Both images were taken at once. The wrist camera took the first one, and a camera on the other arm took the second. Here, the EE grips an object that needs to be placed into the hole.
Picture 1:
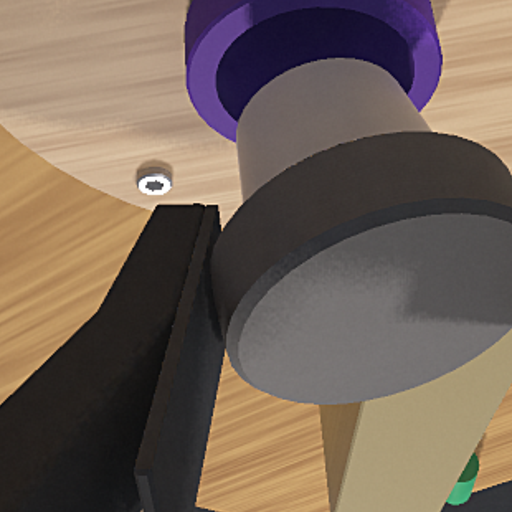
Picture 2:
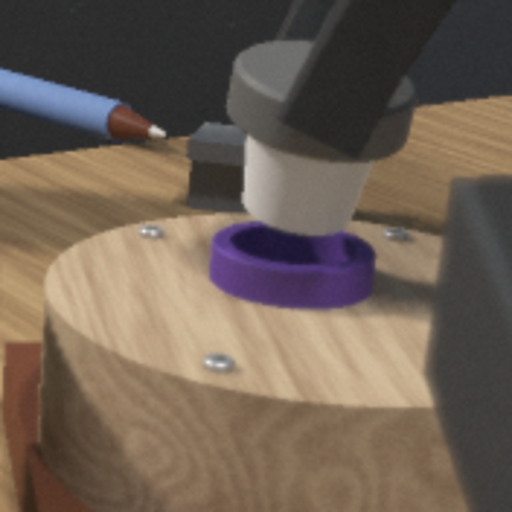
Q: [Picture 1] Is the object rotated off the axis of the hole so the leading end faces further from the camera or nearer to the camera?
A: Further
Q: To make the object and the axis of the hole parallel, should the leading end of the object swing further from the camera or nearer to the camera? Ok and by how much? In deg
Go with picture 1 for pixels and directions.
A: 5° nearer
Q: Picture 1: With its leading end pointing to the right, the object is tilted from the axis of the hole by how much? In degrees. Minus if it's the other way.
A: -10
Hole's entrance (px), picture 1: [316, 81]
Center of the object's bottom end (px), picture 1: [322, 126]
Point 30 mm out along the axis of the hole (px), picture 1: [343, 294]
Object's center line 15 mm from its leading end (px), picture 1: [358, 221]
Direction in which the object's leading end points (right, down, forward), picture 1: [-0.30, -0.75, 0.59]
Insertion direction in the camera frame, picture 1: [-0.13, -0.83, 0.54]
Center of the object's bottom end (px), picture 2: [296, 209]
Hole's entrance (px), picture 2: [293, 244]
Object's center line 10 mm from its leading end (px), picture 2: [307, 162]
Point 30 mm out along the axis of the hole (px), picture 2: [307, 92]
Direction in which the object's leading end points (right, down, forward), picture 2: [-0.13, 0.88, 0.45]
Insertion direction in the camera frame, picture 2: [-0.04, 0.95, 0.30]
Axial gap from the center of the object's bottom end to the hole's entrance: 7 mm
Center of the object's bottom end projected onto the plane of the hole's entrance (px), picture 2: [293, 244]
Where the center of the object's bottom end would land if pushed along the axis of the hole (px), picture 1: [316, 81]
